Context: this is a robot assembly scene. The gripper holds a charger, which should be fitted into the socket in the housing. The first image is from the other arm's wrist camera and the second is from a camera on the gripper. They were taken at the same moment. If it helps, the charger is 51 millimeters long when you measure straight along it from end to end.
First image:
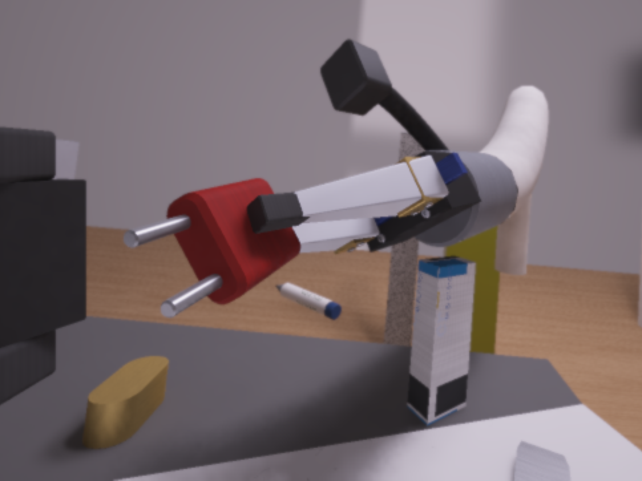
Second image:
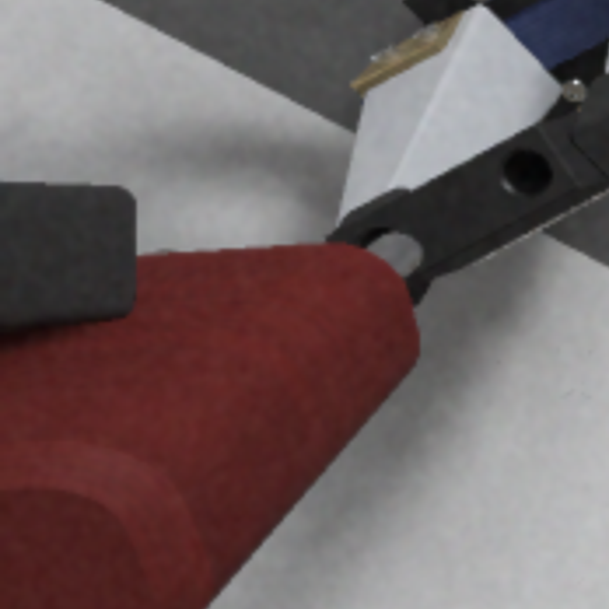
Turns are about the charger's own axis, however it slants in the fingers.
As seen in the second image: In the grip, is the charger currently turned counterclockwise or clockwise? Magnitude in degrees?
counterclockwise, 5°

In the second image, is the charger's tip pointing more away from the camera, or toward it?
away

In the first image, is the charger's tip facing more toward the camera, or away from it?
toward

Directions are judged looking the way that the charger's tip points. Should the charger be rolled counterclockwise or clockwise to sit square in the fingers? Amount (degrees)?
clockwise, 5°
